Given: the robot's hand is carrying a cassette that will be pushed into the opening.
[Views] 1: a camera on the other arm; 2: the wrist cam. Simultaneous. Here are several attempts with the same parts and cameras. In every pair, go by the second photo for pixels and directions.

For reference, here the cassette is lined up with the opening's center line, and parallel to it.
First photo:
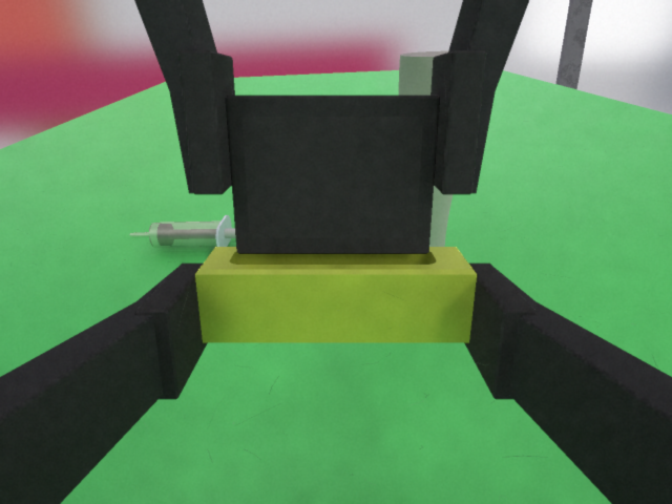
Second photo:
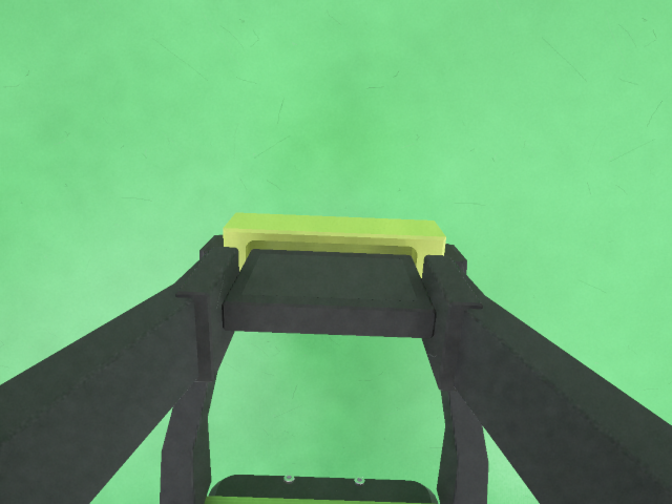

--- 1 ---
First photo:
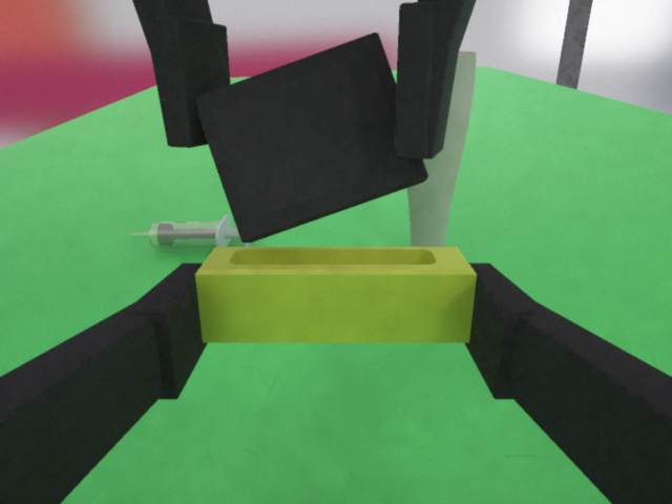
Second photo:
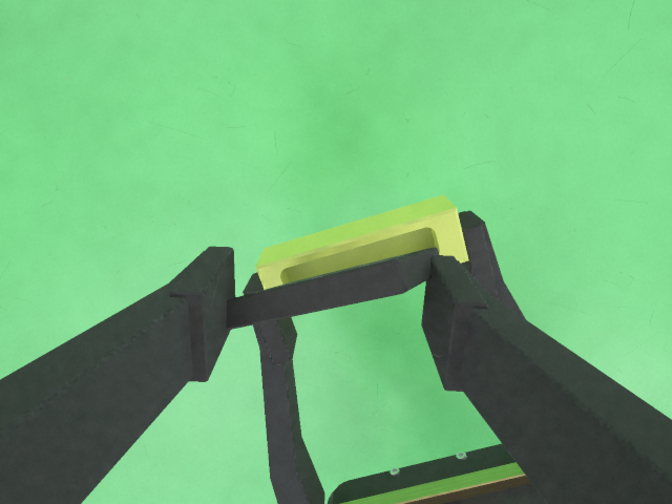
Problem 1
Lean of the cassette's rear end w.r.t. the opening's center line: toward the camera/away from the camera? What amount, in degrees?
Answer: toward, 17°
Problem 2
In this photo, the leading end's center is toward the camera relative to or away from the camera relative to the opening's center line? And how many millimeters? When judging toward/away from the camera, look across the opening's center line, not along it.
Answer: toward, 0.1 mm
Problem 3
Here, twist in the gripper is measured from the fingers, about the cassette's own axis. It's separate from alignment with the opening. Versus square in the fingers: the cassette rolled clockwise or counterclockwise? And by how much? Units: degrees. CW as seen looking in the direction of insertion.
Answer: counterclockwise, 18°
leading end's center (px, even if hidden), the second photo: (362, 277)
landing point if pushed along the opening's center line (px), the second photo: (361, 263)
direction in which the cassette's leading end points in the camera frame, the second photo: [0.42, -0.08, 0.91]

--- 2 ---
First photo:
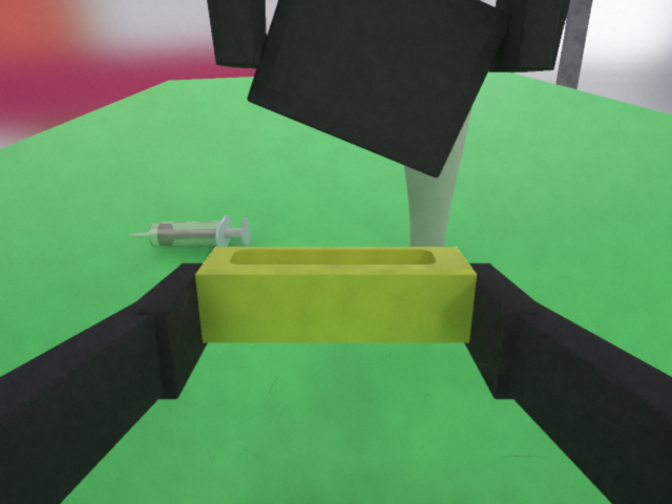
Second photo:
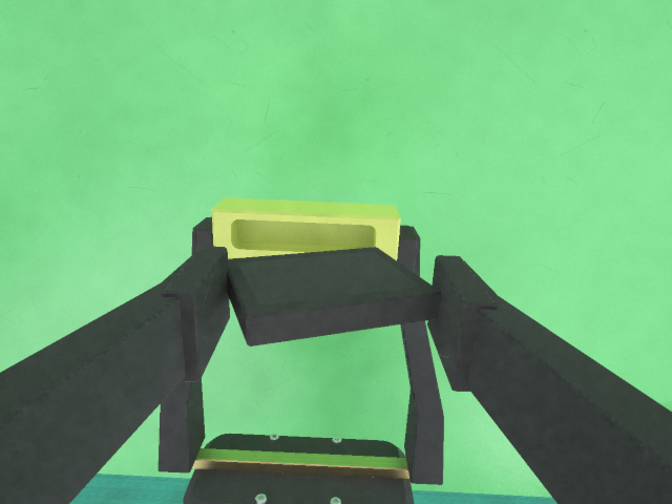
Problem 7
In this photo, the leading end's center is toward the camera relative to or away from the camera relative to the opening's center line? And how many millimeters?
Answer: toward, 1.7 mm
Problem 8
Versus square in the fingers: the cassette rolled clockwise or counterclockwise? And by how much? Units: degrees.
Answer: 0°
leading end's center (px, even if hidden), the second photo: (304, 263)
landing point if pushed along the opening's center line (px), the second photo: (311, 235)
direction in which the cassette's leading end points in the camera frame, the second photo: [-0.35, -0.31, 0.88]

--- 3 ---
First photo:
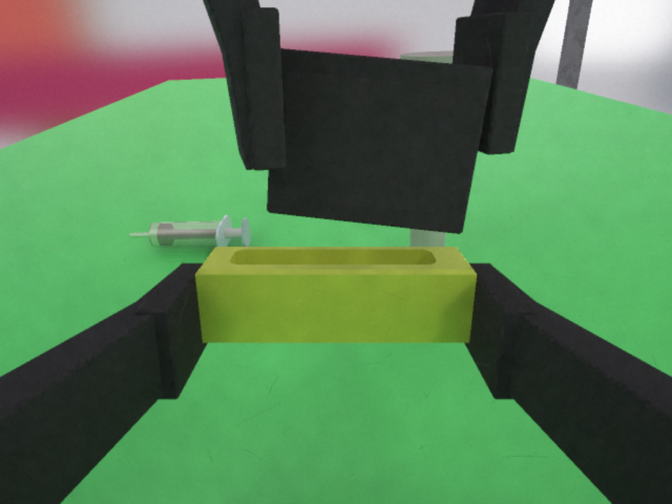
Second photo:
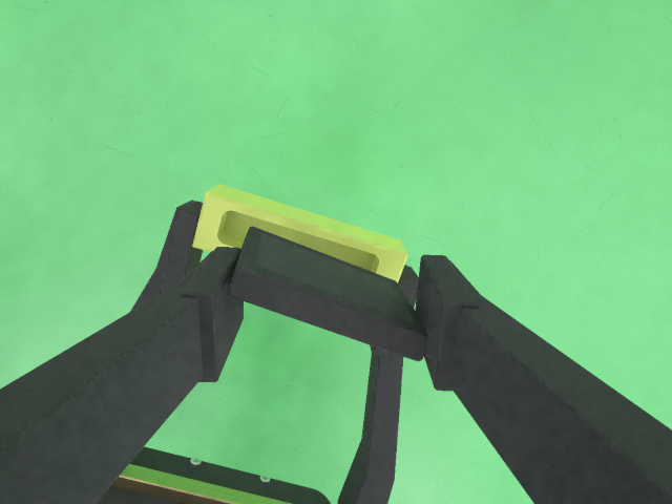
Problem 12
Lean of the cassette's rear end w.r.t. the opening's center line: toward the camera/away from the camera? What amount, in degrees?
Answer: away, 1°
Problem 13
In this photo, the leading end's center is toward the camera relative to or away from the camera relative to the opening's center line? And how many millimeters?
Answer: away, 1.5 mm
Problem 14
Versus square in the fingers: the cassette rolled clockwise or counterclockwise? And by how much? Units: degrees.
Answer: clockwise, 21°
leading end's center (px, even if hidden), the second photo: (321, 264)
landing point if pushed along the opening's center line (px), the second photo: (322, 255)
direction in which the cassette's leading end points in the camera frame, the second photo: [-0.11, -0.29, 0.95]

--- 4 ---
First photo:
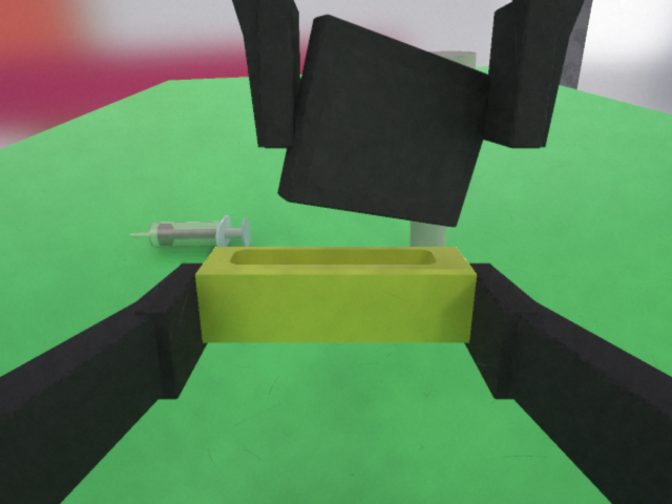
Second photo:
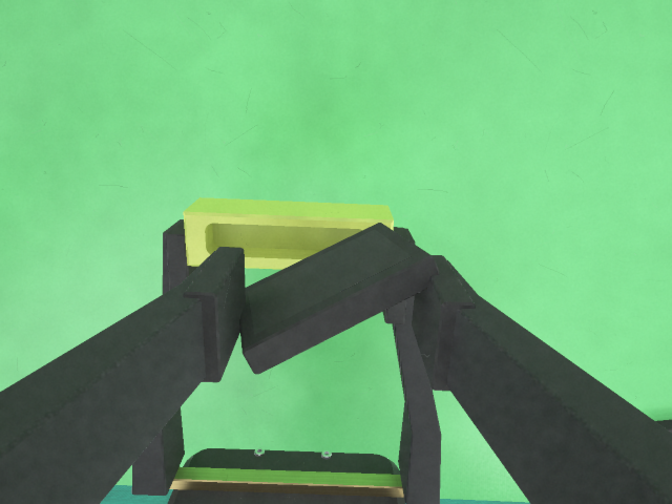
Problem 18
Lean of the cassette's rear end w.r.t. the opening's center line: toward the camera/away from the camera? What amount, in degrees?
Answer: toward, 7°
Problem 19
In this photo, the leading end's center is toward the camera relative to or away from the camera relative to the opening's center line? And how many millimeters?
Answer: away, 0.9 mm
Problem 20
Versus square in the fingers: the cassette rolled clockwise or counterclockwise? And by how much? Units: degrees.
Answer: counterclockwise, 26°
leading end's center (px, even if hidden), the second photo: (314, 266)
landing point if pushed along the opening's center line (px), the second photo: (316, 251)
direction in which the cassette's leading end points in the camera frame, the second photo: [-0.23, -0.27, 0.94]
